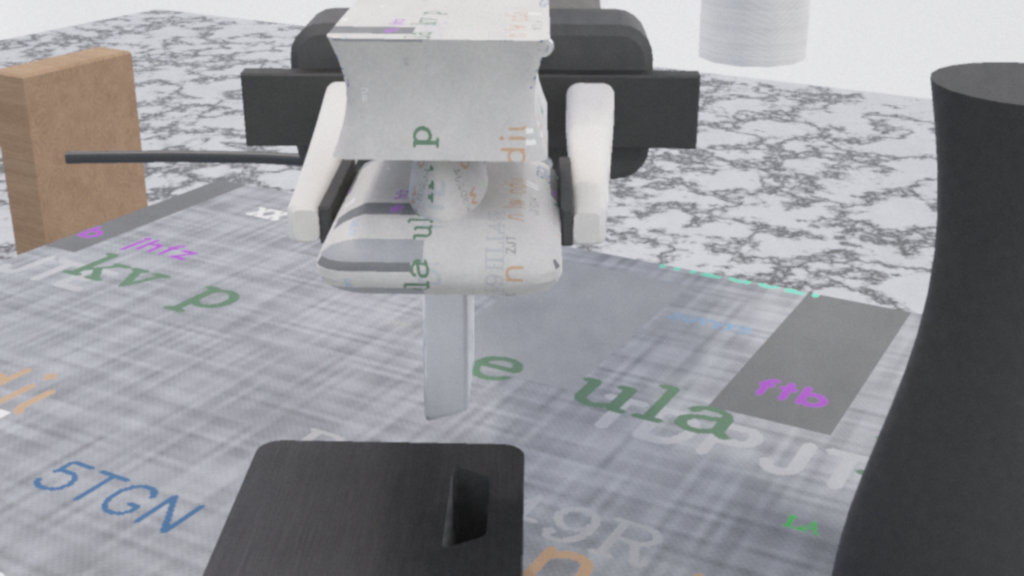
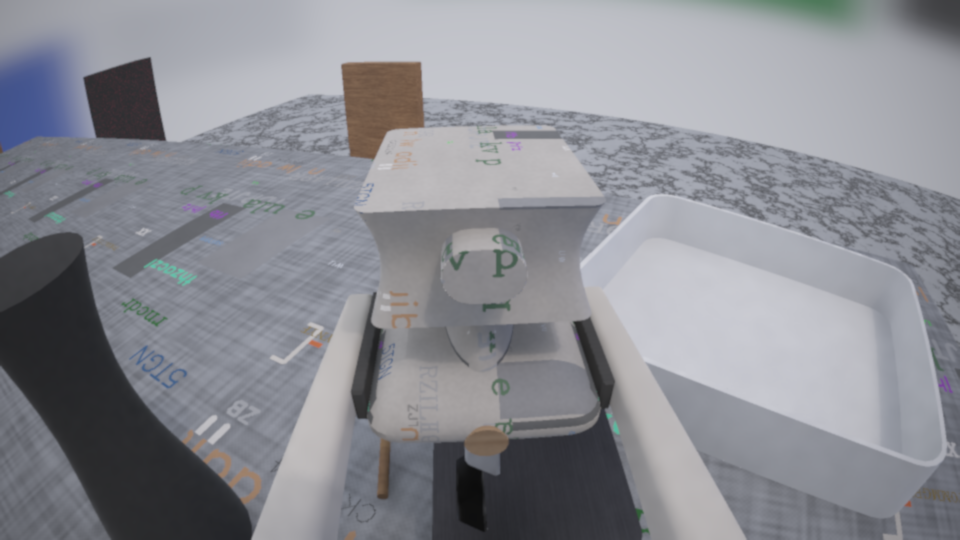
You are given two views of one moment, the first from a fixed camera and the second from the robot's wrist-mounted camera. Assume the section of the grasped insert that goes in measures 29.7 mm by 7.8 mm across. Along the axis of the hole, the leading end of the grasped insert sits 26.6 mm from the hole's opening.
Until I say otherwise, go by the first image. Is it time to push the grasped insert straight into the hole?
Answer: Not yet. Move the grasped insert 3.1 mm to the right. Then slide it straight in.
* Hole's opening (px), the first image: (468, 505)
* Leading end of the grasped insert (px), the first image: (451, 386)
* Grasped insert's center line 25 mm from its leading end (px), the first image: (449, 264)
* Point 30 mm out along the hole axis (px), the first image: (467, 369)
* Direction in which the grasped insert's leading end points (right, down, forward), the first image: [-0.01, 0.93, 0.37]
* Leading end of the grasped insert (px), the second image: (479, 430)
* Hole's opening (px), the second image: (470, 488)
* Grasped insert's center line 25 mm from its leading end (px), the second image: (478, 358)
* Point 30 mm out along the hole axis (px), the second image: (467, 423)
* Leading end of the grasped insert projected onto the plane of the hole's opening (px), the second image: (480, 487)
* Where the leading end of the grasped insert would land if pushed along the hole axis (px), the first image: (452, 505)
